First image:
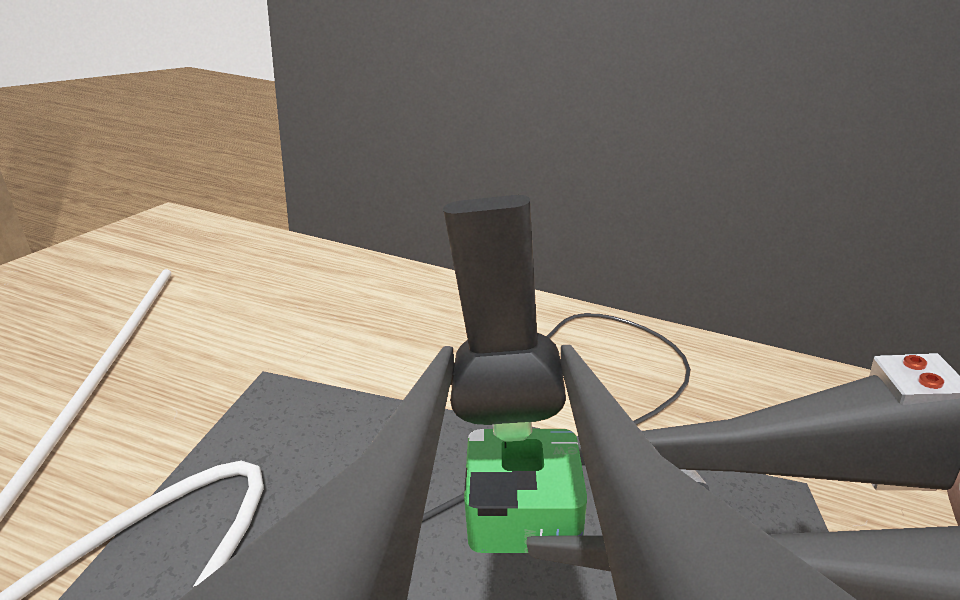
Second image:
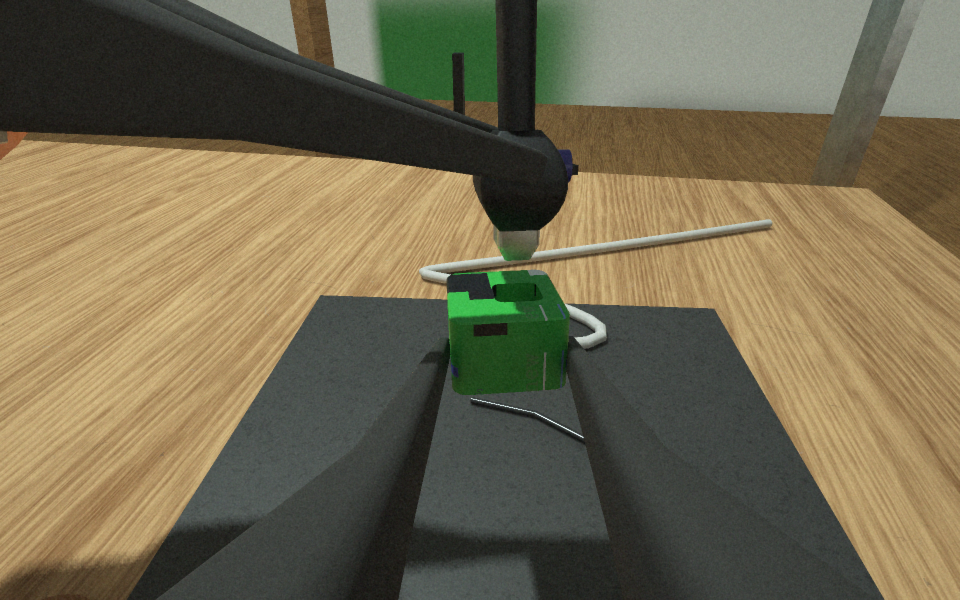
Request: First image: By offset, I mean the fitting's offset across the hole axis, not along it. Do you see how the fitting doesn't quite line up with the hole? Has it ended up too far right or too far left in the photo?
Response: It's ended up too far left.

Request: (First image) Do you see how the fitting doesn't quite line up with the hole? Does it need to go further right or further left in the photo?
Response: It needs to go further right.

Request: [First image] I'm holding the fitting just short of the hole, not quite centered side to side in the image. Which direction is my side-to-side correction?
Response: Rightward.

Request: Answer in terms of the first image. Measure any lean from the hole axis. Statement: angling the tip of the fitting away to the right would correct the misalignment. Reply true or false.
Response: false

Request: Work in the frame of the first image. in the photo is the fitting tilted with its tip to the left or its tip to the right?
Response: right

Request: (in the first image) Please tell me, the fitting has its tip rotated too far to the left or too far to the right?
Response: Too far to the right.
